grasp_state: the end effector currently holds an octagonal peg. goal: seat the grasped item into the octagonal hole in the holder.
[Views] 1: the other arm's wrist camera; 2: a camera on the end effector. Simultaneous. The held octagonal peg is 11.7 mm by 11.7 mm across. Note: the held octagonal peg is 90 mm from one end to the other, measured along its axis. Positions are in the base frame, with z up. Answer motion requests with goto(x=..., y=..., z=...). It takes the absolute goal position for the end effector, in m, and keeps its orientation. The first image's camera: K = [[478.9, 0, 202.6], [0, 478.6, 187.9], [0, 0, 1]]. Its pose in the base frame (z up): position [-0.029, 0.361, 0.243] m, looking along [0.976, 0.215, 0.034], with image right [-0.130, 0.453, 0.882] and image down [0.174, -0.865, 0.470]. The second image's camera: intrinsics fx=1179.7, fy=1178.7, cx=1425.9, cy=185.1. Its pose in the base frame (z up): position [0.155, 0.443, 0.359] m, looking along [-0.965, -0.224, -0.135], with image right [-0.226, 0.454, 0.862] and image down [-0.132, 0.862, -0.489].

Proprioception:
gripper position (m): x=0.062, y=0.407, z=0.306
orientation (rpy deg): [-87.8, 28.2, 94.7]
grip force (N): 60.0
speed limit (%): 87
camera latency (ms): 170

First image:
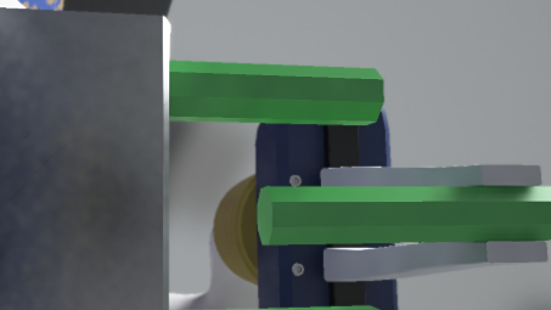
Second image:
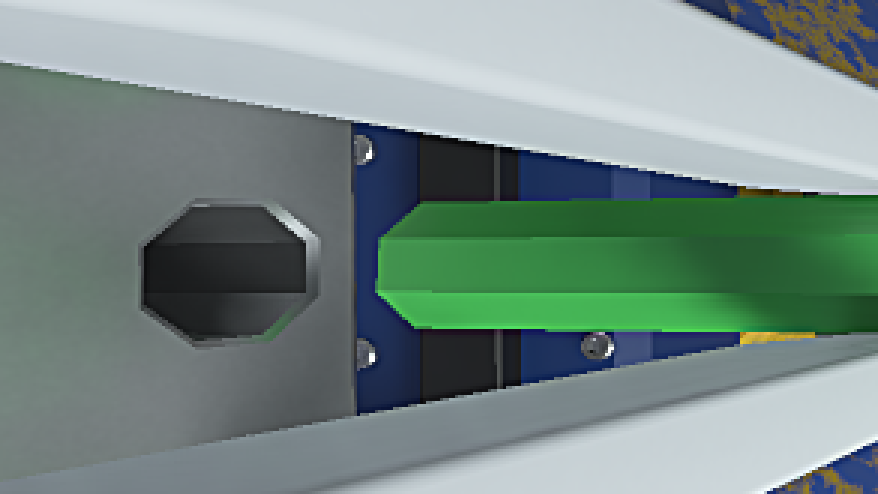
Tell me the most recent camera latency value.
170 ms
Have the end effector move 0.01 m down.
goto(x=0.062, y=0.407, z=0.296)
